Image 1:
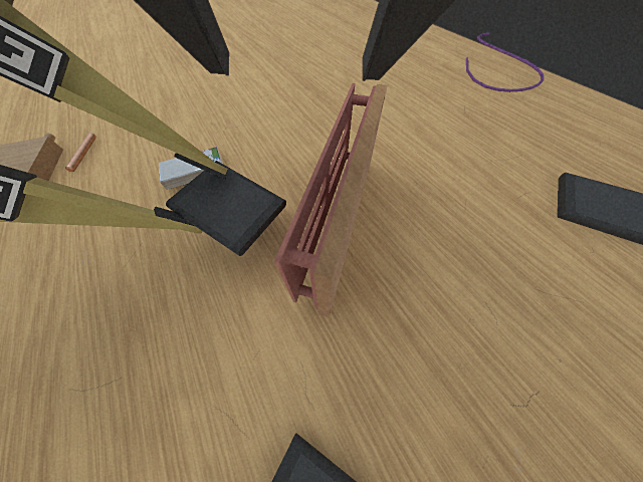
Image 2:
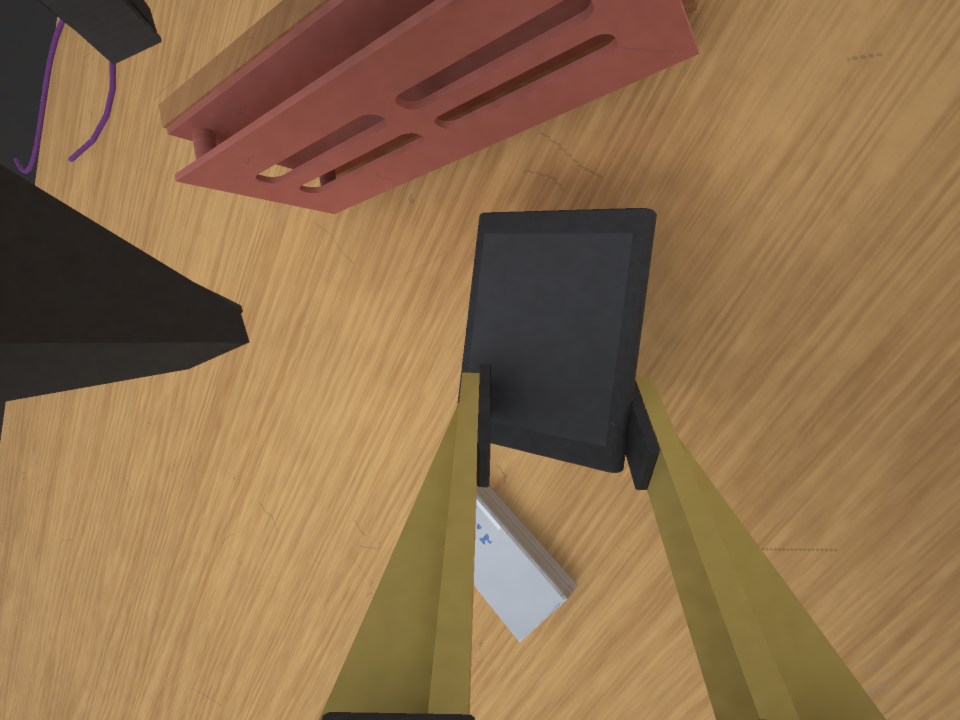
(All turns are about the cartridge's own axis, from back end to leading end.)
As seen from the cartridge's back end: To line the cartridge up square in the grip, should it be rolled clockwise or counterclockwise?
Clockwise
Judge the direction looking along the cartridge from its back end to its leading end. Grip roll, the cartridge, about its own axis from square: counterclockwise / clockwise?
Counterclockwise
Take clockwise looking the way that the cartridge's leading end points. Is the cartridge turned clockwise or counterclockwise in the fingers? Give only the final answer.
Counterclockwise
